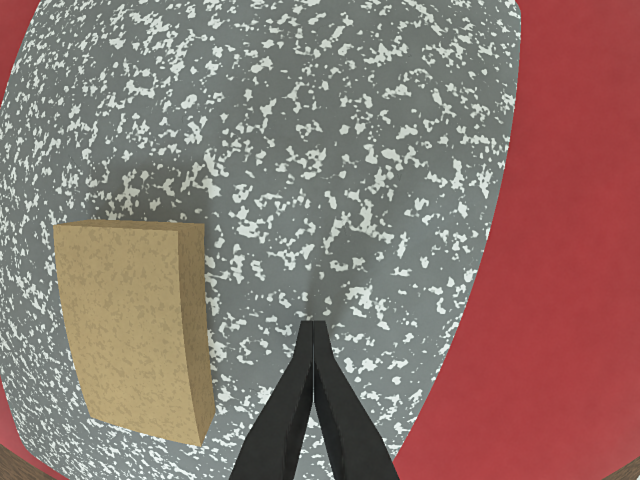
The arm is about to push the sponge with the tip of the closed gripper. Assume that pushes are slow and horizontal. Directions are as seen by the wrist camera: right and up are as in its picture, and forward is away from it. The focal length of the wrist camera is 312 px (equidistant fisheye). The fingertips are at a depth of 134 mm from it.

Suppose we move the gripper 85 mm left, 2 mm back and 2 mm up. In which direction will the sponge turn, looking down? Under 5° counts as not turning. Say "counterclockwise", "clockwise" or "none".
none

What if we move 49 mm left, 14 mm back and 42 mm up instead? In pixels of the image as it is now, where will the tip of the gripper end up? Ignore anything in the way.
(192, 249)

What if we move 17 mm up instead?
(313, 304)

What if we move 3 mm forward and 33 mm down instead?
(313, 402)
